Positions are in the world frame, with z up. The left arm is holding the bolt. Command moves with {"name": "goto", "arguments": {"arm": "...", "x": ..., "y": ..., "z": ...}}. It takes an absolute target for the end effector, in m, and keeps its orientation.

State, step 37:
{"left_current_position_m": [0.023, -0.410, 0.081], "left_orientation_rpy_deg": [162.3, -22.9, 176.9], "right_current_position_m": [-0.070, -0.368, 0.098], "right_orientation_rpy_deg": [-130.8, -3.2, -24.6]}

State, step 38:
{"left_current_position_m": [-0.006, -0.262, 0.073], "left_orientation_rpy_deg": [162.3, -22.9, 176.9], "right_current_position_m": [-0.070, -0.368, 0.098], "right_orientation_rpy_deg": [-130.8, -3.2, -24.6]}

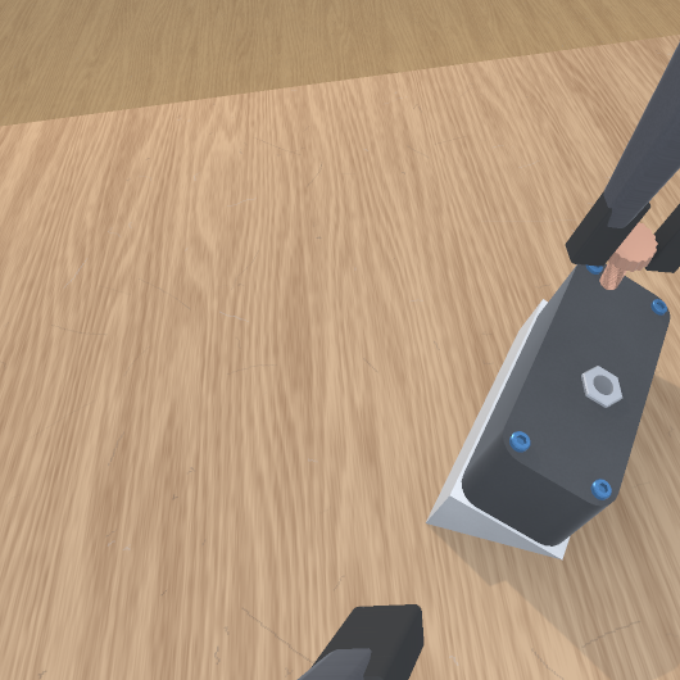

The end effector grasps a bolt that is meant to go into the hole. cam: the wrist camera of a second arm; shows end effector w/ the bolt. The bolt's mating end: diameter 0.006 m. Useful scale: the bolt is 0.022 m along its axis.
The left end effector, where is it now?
[-0.006, -0.262, 0.073]

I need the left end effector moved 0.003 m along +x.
{"name": "goto", "arguments": {"arm": "left", "x": -0.003, "y": -0.262, "z": 0.073}}
